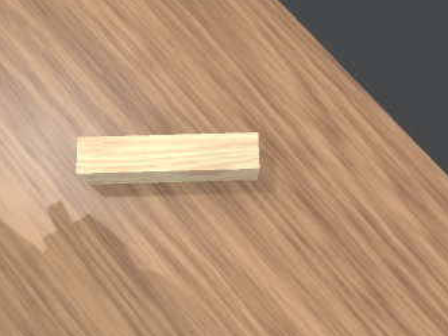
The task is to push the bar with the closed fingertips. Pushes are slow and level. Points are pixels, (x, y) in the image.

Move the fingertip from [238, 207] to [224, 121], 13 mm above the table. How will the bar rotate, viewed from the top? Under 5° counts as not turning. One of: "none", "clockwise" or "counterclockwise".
counterclockwise
